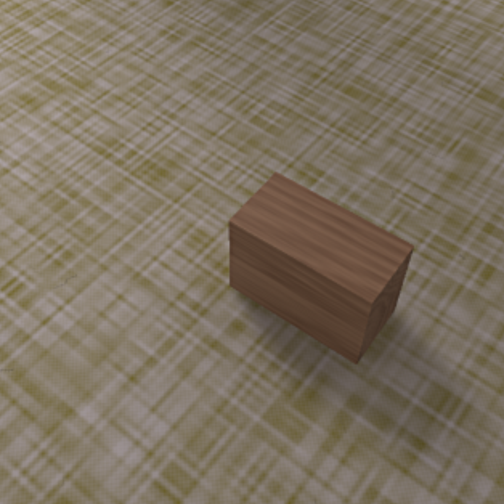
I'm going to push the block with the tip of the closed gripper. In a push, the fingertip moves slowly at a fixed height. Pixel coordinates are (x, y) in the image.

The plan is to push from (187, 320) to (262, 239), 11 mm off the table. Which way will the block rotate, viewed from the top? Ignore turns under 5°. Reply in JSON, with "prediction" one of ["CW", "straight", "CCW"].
{"prediction": "CW"}
